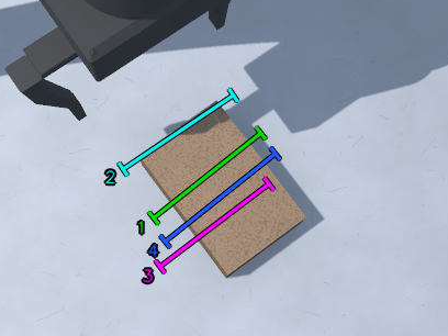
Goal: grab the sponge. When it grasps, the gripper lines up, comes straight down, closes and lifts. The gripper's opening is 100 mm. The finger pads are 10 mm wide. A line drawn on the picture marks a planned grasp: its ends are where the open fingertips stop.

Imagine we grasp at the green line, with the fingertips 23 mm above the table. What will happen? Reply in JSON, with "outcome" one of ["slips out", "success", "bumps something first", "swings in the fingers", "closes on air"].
{"outcome": "success"}
